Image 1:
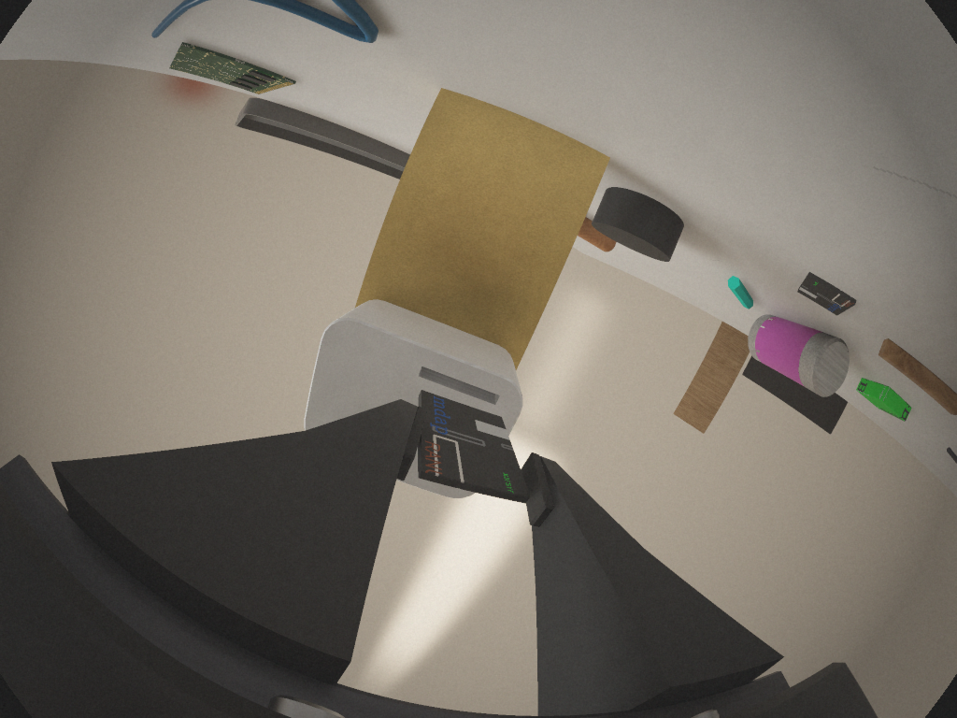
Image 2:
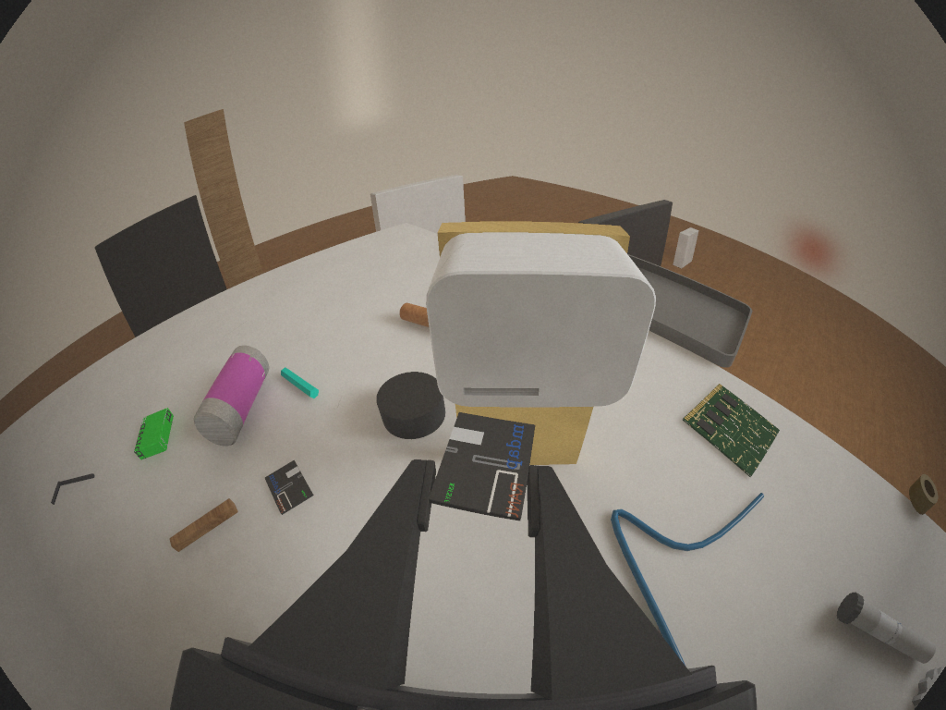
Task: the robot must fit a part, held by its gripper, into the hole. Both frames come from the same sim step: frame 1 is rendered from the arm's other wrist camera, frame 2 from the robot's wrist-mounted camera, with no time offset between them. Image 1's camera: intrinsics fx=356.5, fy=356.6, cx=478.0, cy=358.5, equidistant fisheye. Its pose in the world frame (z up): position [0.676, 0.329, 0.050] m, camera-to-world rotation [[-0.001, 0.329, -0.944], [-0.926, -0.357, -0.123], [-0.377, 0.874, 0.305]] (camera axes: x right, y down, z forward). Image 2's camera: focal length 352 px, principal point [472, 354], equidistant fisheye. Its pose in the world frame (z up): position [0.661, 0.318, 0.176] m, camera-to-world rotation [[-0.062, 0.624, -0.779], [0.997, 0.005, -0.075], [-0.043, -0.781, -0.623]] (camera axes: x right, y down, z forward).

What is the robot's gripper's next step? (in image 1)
Tilt the part's rear end 9° to the left and 4° nearer to the camera, pivoting on its leading end. Twist it 3° anticlockwise, as seen from its rear end. Move the part 1 mm to the left. Then slide it straight in.
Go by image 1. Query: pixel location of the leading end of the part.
[461, 406]
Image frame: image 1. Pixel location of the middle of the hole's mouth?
[459, 386]
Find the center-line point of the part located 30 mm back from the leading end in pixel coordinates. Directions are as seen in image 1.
[476, 482]
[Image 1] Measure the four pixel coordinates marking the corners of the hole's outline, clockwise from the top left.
[421, 366], [500, 395], [495, 404], [418, 376]
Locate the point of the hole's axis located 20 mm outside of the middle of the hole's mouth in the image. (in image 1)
[455, 417]
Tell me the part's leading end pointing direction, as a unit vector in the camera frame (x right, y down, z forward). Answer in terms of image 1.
[-0.14, -0.40, 0.91]
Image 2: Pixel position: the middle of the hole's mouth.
[501, 392]
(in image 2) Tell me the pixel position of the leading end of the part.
[496, 420]
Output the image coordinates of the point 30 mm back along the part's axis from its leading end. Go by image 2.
[475, 504]
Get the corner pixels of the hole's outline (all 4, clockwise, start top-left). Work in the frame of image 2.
[463, 387], [539, 388], [538, 395], [463, 395]
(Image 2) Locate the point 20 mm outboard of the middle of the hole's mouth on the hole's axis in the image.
[500, 439]
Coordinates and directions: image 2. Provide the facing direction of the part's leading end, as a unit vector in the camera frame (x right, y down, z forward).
[0.22, -0.60, 0.77]
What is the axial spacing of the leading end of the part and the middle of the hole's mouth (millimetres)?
13 mm
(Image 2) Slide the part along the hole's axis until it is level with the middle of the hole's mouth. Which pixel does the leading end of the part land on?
[497, 391]
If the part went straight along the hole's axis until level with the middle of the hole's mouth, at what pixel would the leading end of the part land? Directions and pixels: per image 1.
[463, 387]
